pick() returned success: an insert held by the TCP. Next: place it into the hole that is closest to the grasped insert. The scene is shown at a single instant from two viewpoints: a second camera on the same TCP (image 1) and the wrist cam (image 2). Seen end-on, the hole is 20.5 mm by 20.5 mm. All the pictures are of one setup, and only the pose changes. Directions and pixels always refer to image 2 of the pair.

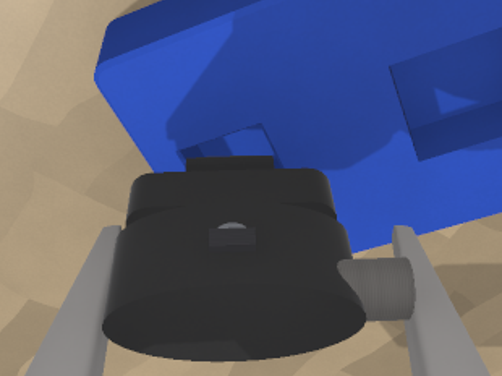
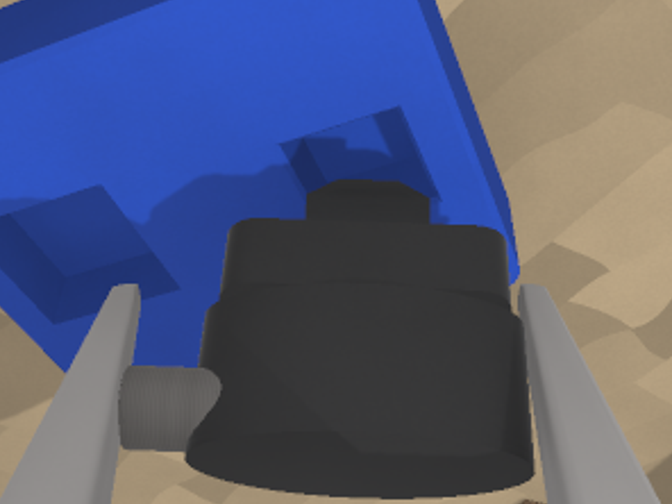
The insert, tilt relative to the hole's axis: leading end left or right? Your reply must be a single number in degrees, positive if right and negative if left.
+2
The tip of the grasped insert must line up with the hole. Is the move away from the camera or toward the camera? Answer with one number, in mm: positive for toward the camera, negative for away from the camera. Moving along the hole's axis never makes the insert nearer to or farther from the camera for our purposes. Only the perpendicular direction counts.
+2.4
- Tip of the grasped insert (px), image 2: (367, 199)
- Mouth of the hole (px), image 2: (359, 174)
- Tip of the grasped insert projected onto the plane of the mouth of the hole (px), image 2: (367, 185)

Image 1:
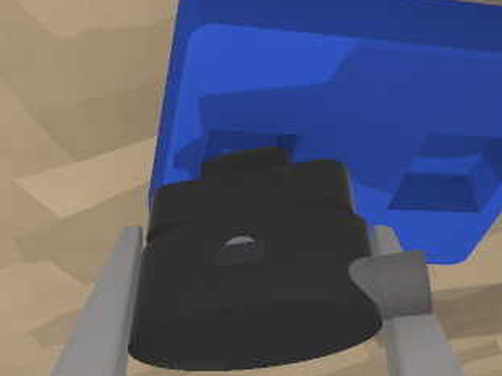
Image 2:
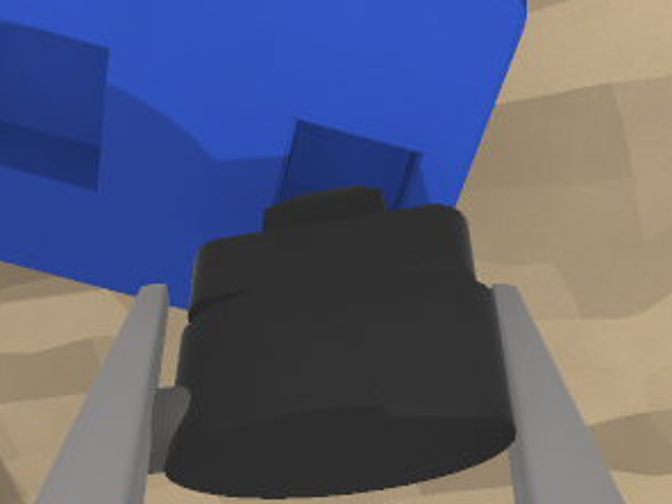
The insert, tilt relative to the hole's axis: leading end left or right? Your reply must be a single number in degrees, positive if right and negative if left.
-9
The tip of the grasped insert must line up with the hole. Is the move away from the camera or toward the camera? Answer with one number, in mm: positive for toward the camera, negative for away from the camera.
+3.1
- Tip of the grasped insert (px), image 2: (334, 211)
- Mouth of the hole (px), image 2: (342, 189)
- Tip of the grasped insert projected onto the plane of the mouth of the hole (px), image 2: (336, 203)

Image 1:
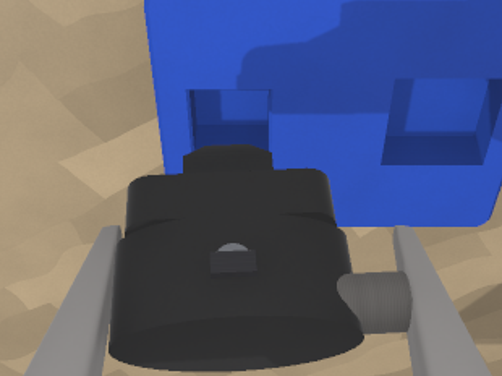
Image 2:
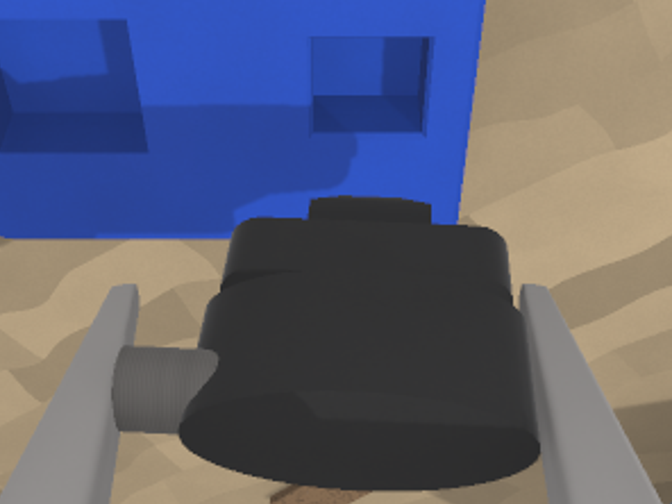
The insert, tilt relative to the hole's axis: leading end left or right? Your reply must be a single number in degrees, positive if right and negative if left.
+3
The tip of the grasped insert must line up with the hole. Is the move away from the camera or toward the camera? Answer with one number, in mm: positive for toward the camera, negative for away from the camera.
+8.9
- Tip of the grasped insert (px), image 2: (370, 219)
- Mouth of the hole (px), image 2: (369, 90)
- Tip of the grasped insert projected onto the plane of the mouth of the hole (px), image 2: (366, 130)

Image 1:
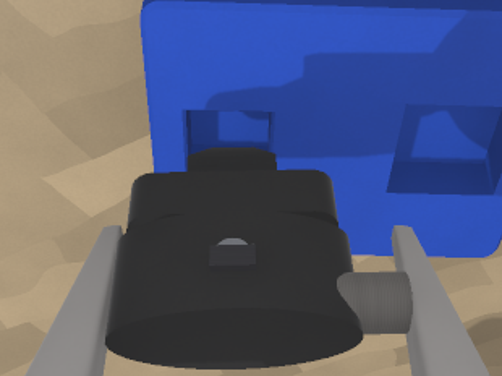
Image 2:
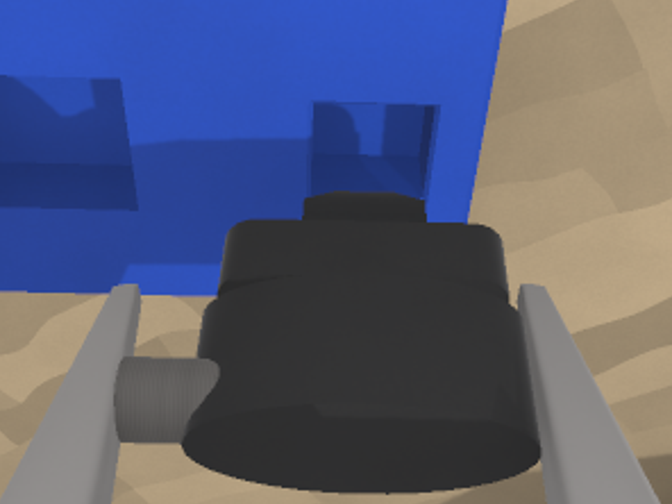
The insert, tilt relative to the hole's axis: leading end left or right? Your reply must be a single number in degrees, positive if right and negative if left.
+2
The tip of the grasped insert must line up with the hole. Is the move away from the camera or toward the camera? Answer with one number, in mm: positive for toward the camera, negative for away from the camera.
+3.9
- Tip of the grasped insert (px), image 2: (363, 213)
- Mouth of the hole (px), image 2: (370, 155)
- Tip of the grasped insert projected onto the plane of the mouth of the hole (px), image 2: (362, 172)

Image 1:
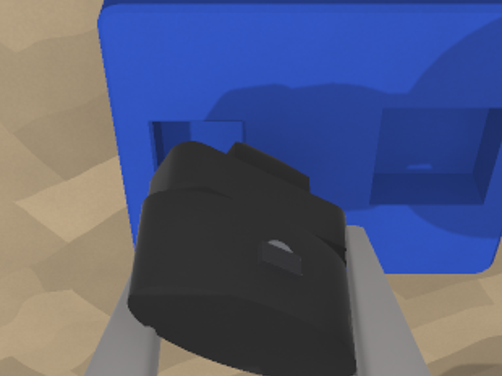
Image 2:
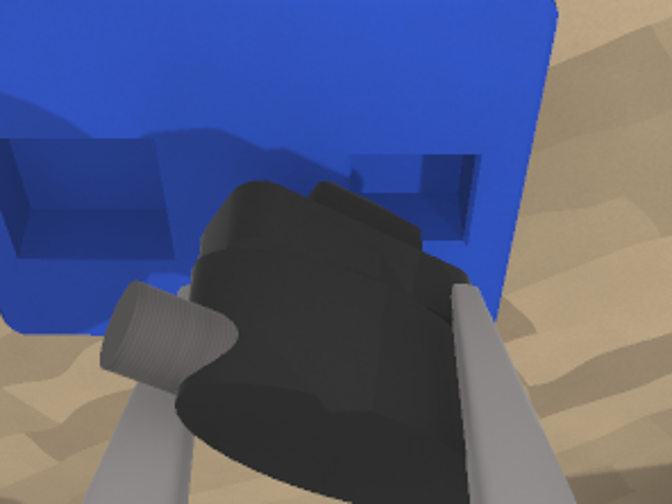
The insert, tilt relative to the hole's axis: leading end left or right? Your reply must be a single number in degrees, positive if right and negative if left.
0
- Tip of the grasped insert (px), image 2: (338, 211)
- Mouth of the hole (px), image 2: (409, 203)
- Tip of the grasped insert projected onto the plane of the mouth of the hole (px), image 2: (338, 203)

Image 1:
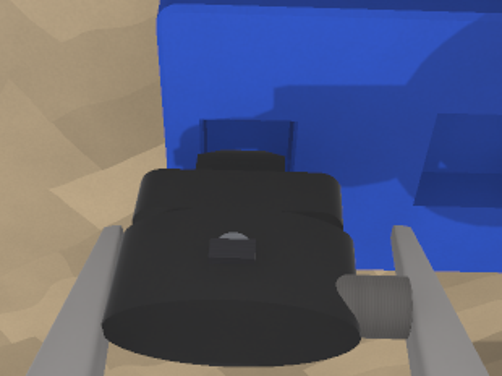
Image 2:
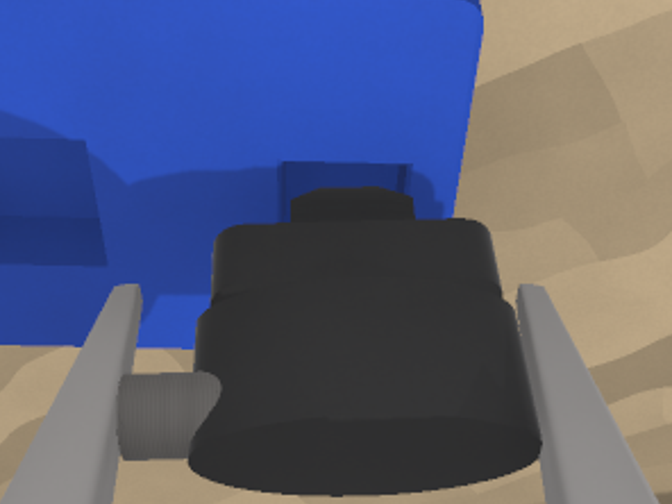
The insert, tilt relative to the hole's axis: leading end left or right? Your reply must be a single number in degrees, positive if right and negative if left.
-2
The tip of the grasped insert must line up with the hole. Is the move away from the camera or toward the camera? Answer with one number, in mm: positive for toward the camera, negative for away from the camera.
-1.9
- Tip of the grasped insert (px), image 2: (348, 208)
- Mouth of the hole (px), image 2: (342, 213)
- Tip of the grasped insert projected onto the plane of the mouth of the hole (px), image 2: (348, 204)
